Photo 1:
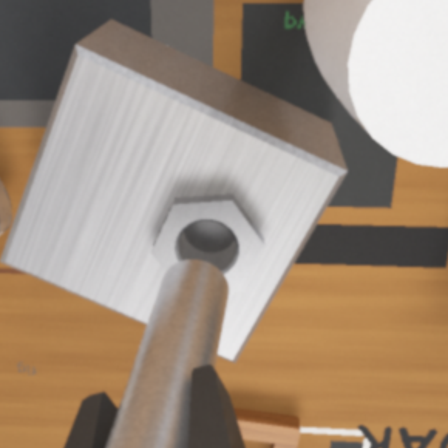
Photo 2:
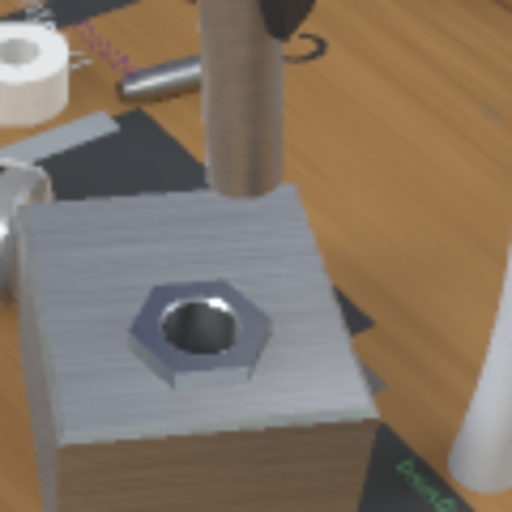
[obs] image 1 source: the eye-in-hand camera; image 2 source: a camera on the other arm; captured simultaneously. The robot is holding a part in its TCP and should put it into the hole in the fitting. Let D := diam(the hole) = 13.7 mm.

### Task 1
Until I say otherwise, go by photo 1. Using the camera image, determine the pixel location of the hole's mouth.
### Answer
x=207, y=249
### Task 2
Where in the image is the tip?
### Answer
x=195, y=289
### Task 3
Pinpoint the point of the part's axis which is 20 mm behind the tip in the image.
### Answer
x=178, y=353
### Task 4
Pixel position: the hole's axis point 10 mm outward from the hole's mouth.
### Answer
x=204, y=267
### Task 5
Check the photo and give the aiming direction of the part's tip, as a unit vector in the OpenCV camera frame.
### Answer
[0.17, -0.55, 0.82]
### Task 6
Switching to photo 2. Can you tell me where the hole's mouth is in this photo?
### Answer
x=200, y=325
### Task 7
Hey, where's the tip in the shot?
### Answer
x=245, y=174
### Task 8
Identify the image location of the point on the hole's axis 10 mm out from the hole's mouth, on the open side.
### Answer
x=204, y=285
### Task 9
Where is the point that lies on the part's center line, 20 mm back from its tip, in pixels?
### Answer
x=242, y=75
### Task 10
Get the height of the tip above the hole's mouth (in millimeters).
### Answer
32.2
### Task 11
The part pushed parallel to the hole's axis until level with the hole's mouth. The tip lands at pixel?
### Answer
x=227, y=312
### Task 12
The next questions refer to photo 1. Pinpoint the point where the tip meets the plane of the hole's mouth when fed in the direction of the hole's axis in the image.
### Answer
x=206, y=224
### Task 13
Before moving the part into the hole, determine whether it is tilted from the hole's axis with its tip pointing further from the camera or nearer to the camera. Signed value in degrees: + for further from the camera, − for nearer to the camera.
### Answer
-6
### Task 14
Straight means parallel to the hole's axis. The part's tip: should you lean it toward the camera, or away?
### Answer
away
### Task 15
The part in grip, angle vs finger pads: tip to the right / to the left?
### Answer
Right
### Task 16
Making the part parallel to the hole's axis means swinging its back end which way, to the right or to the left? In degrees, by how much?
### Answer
3° right
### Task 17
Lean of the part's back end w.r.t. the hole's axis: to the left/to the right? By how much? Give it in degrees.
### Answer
3° left
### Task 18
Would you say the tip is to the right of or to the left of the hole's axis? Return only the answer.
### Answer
Left
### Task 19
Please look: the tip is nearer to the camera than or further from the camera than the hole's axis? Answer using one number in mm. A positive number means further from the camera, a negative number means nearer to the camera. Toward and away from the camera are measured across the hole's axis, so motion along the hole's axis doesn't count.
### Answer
-6.1
